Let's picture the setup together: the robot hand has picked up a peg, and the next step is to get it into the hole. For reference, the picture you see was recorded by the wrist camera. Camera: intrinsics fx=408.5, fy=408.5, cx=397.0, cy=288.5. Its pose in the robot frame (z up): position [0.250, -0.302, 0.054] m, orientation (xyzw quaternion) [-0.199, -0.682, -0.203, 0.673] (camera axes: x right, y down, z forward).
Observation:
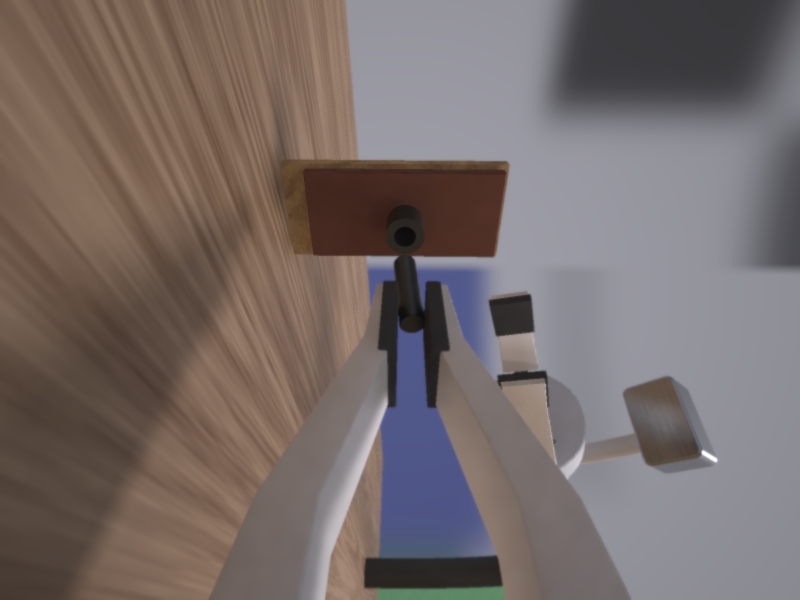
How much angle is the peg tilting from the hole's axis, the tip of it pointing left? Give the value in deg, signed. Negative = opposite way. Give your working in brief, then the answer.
Tip at (404, 263)
30 mm back along its center line: (411, 318)
If it were straight, that would be at (404, 311)
The difference has a component of 7.2 px right
At about 3.23 px/mm, that's 7.2 / 3.23 = 2.2 mm
Its tail end leans asin(2.2 / 30) = 4° that way, so its tip points left
=> 4

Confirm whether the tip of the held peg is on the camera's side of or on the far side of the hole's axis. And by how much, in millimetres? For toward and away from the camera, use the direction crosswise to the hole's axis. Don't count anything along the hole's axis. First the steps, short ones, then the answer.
Tip at (404, 263), hole at (405, 236)
Gap along the axis ≈ 26.0 mm
Pushed straight in, it lands at (404, 233)
Its miss has a component of 3.8 px towards the camera
Scale that way ≈ 2.15 px/mm
Offset = 3.8 / 2.15 = 1.8 mm
=> Camera's side, 1.8 mm

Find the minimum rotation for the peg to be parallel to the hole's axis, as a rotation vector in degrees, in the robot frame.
[0, 4, -5]

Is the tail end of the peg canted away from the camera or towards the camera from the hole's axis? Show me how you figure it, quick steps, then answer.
Tip at (404, 263)
30 mm back along its center line: (411, 318)
If it were straight, that would be at (404, 311)
The difference has a component of 7.1 px away from the camera
At about 2.6 px/mm, that's 7.1 / 2.6 = 2.7 mm
Its tail end leans asin(2.7 / 30) = 5° that way, so its tip points towards the camera
=> Away

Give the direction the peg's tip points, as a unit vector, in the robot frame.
[-0.99, -0.09, -0.08]
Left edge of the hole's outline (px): (393, 236)
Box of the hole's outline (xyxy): [394, 226, 416, 246]
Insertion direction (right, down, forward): [0.01, -0.54, 0.84]
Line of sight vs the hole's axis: 26°
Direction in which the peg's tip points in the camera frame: [-0.06, -0.62, 0.78]
